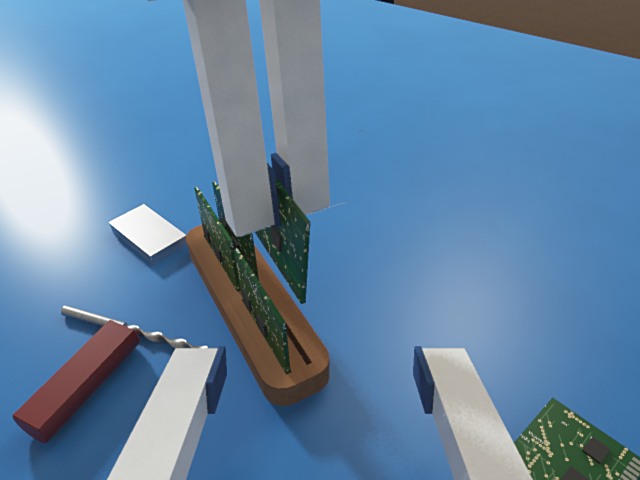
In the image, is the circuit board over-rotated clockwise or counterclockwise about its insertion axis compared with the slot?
clockwise
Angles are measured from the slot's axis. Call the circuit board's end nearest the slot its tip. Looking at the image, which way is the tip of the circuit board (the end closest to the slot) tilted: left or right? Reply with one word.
left
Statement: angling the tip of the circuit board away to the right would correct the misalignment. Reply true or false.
true
